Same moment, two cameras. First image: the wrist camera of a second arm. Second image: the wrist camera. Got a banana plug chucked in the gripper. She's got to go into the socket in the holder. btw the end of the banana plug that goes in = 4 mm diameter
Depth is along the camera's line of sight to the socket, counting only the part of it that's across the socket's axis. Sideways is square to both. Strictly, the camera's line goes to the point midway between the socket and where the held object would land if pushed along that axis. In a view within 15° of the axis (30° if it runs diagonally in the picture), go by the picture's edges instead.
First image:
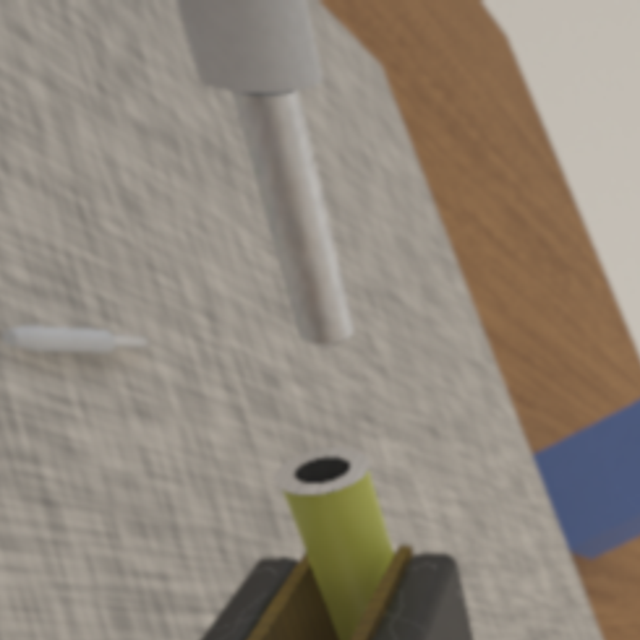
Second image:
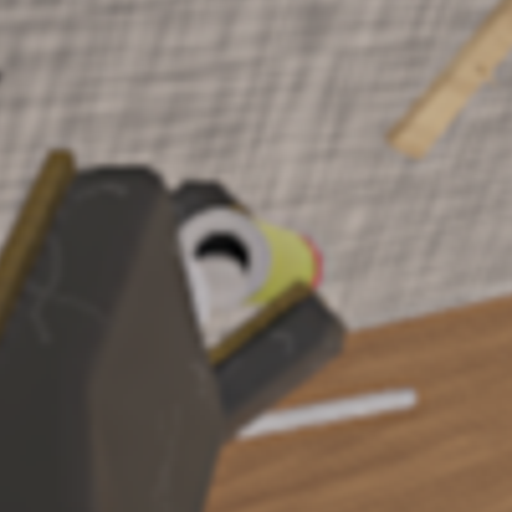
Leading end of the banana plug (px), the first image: (328, 338)
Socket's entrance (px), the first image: (322, 470)
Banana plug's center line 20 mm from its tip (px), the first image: (252, 41)
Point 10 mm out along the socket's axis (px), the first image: (284, 360)
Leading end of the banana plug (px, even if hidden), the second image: (220, 284)
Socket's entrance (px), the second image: (221, 258)
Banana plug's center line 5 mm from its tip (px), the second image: (202, 288)
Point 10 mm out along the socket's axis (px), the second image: (188, 252)
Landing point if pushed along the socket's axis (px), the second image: (256, 289)
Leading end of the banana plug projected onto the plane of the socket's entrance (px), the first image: (367, 466)
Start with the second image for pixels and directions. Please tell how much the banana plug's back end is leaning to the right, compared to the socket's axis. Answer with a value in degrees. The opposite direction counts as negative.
0
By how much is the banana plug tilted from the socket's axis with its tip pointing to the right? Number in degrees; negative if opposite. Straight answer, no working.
0
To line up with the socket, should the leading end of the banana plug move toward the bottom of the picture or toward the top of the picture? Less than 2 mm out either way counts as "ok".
Up
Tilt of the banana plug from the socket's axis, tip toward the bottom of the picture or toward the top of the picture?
Up
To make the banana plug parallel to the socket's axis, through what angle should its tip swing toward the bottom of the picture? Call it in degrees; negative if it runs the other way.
5
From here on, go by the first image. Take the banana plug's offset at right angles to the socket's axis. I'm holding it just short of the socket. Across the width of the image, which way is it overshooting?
To the right.
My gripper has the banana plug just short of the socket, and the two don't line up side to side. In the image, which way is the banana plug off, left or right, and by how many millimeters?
Right, 3.5 mm
